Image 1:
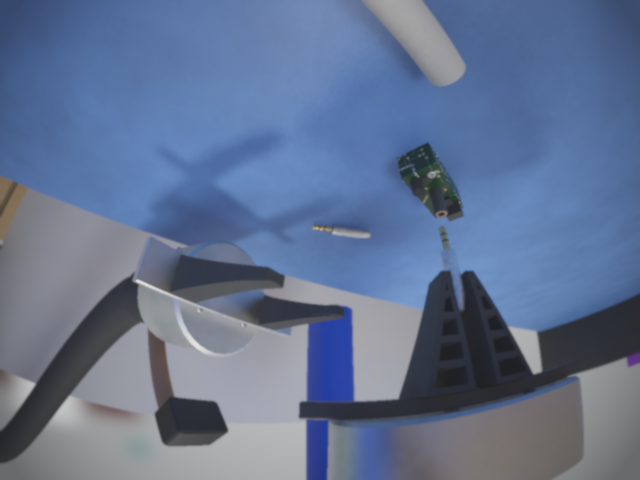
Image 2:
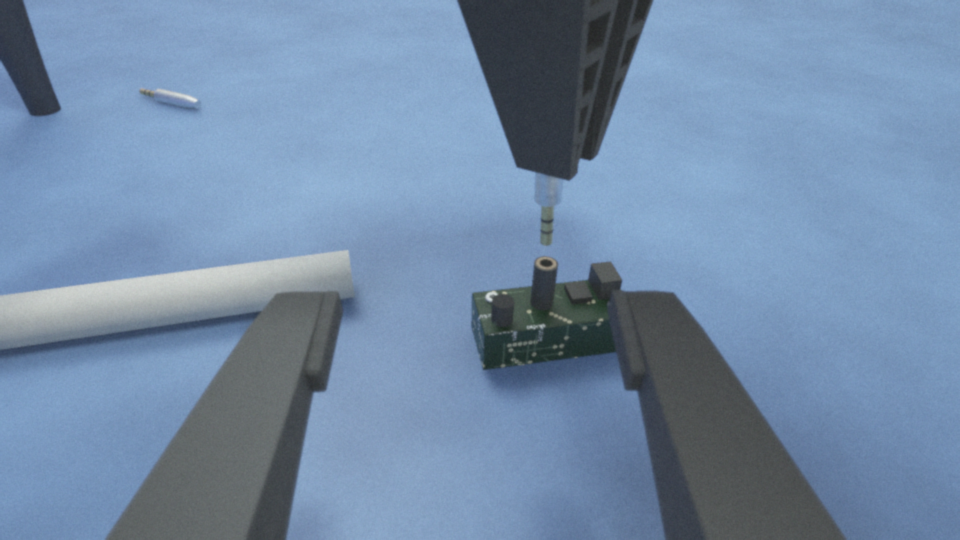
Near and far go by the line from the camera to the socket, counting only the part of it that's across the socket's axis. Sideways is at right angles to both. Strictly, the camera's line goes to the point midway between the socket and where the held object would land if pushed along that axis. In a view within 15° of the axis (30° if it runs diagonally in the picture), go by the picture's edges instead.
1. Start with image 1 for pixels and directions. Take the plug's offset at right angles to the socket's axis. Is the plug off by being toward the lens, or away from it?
Toward the lens, 0.8 mm.

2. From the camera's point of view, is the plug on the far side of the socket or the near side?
The near side

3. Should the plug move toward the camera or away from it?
away

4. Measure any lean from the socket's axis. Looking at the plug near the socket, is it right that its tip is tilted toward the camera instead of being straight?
No

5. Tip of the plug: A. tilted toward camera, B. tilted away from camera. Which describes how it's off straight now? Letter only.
B

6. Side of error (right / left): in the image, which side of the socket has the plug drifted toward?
Left
